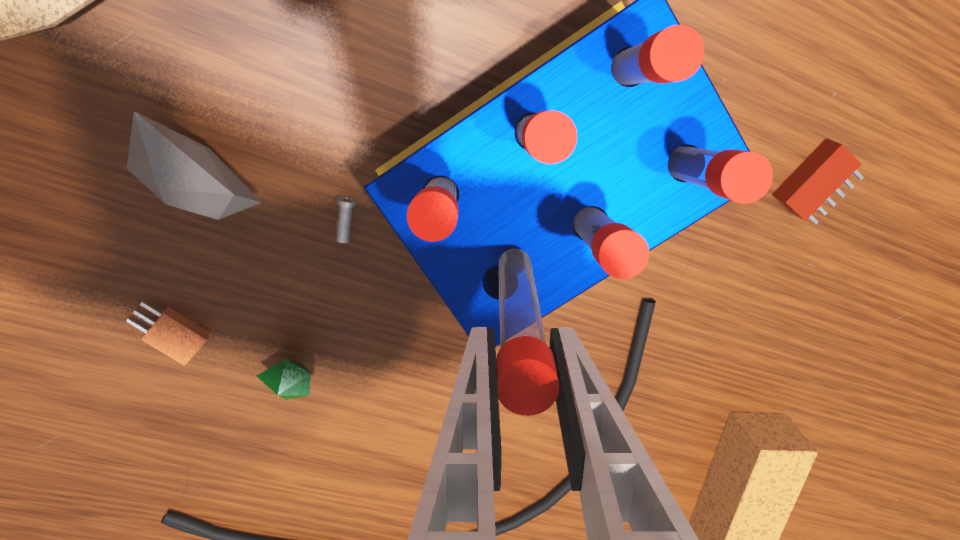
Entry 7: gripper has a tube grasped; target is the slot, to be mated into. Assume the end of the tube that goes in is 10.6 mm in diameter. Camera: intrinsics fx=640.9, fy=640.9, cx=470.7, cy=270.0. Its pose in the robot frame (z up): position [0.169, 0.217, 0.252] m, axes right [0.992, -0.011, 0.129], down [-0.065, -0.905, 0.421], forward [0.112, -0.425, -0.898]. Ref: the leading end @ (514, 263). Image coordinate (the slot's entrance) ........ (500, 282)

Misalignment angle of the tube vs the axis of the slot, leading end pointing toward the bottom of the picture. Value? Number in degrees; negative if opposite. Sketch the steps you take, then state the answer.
Leading end at (514, 263)
50 mm back along its center line: (521, 324)
If it were straight, that would be at (528, 309)
The difference has a component of 15.2 px toward the bottom of the picture
At about 3.85 px/mm, that's 15.2 / 3.85 = 3.9 mm
Its back end leans asin(3.9 / 50) = 4° that way, so its leading end points toward the top of the picture
So: -4

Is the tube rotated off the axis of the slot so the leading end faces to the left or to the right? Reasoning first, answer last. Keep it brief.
Leading end at (514, 263)
50 mm back along its center line: (521, 324)
If it were straight, that would be at (528, 309)
The difference has a component of 6.7 px to the left
At about 4.04 px/mm, that's 6.7 / 4.04 = 1.7 mm
Its back end leans asin(1.7 / 50) = 2° that way, so its leading end points to the right
So: right

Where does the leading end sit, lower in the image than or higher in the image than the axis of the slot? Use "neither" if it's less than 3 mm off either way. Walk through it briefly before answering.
Leading end at (514, 263), slot at (500, 282)
Gap along the axis ≈ 3.5 mm
Pushed straight in, it lands at (514, 260)
Its miss has a component of 21.5 px toward the top of the picture
Scale that way ≈ 2.95 px/mm
Offset = 21.5 / 2.95 = 7.3 mm
So: higher

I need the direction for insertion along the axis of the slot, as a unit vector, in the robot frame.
[0.12, -0.20, -0.97]

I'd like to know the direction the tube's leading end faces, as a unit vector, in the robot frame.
[0.16, -0.12, -0.98]

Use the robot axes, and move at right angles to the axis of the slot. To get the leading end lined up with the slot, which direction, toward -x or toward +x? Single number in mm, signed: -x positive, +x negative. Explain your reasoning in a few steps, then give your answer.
Move to the right ≈ -4.4 mm, along [0.99, -0.01, 0.13]
Move toward the bottom of the picture ≈ 7.3 mm, along [-0.04, -0.98, 0.19]
x: -4.4 × 0.99 + 7.3 × -0.04 = -4.6 mm
So: +4.6

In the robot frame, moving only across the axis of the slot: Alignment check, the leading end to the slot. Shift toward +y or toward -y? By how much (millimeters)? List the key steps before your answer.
Move to the right ≈ -4.4 mm, along [0.99, -0.01, 0.13]
Move toward the bottom of the picture ≈ 7.3 mm, along [-0.04, -0.98, 0.19]
y: -4.4 × -0.01 + 7.3 × -0.98 = -7.1 mm
So: -y, 7.1 mm

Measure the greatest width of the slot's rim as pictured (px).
36 px

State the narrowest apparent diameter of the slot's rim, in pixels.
34 px

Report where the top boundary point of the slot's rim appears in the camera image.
(500, 264)

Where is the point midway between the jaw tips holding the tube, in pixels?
(521, 343)

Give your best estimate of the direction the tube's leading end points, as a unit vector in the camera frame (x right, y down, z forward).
[0.03, -0.31, 0.95]
